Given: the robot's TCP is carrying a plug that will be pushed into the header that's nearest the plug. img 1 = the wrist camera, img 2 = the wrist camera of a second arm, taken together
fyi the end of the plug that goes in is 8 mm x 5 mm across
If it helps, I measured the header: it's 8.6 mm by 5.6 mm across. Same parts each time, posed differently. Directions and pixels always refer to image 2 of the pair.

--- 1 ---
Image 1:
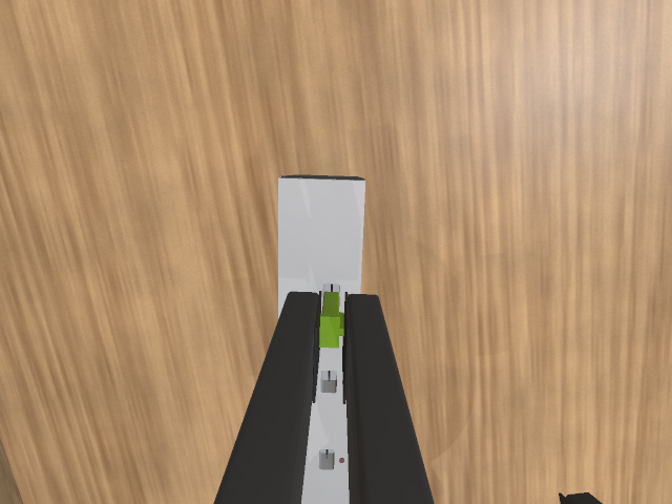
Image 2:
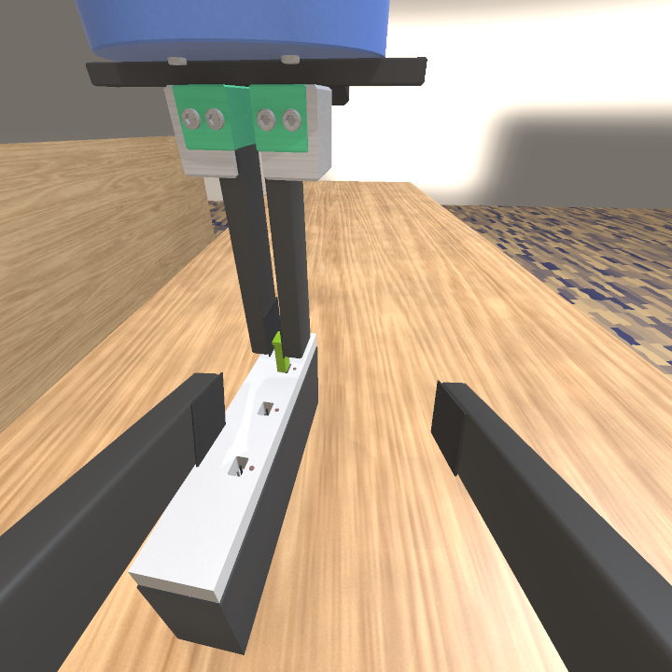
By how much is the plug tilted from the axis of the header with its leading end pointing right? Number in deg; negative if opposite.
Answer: 1
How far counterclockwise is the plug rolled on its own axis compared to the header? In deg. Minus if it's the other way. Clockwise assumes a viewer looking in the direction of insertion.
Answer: 0
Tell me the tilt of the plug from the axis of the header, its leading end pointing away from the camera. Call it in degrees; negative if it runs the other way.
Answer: 3
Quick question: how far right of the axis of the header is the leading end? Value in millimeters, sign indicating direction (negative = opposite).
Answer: -0.6
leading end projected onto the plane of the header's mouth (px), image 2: [284, 369]

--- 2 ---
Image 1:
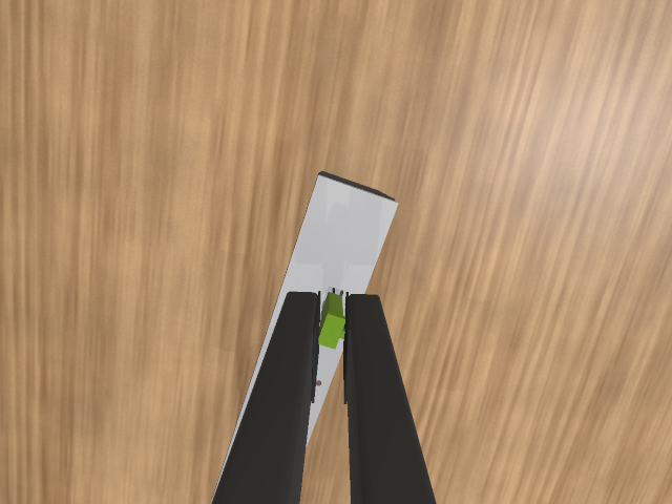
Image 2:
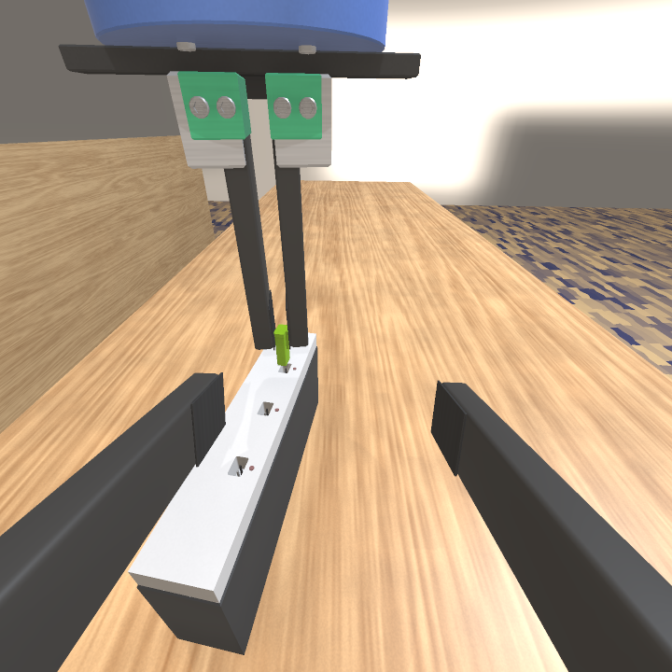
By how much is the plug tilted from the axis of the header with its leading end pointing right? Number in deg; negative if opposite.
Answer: 0
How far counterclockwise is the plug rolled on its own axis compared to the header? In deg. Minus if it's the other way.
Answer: 0
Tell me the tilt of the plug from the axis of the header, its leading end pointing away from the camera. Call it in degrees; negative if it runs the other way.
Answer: 0
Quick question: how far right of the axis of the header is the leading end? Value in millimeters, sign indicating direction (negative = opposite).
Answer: -0.2
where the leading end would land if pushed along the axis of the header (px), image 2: [284, 368]

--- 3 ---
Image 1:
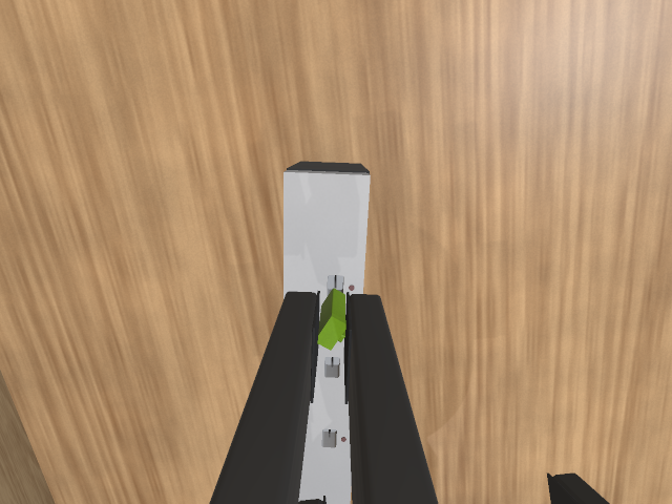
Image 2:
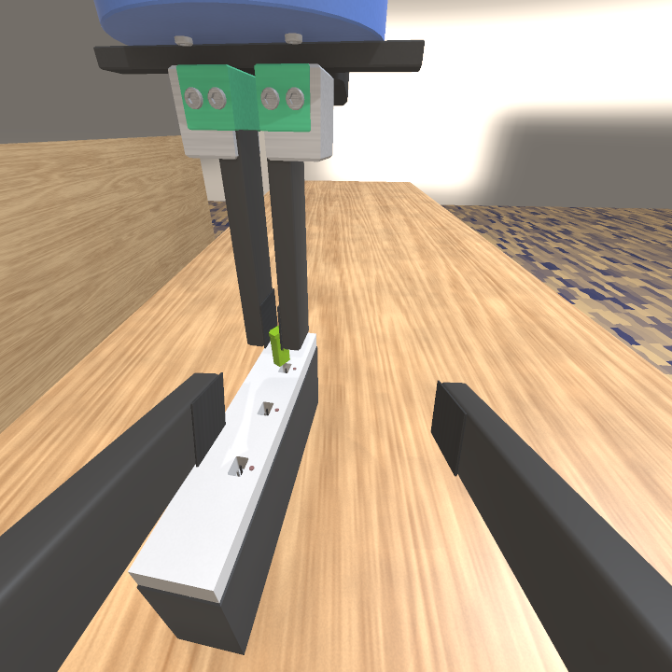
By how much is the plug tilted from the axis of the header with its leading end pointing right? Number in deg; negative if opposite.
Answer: 2
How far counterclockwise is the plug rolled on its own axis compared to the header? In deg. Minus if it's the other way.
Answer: -29
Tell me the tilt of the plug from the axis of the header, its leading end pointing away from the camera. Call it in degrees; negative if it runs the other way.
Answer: 2
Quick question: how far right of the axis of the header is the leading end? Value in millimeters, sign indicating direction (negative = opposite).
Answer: -1.2
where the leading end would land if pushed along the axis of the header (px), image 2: [282, 370]
